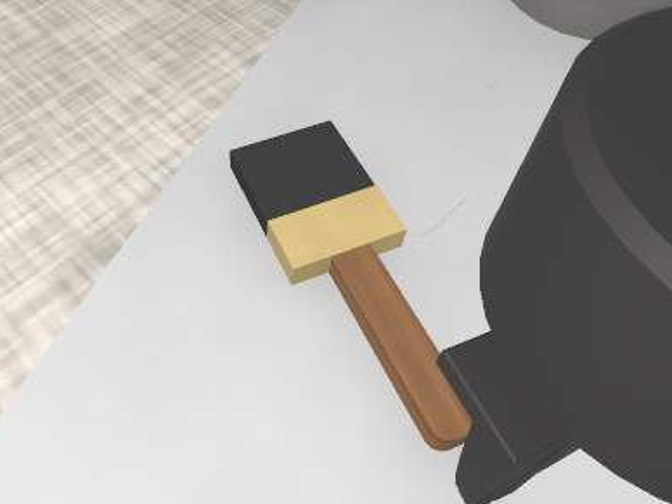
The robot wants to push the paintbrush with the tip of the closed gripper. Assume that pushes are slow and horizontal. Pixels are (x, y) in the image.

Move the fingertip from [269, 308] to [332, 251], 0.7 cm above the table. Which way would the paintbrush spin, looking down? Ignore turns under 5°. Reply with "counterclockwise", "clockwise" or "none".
none
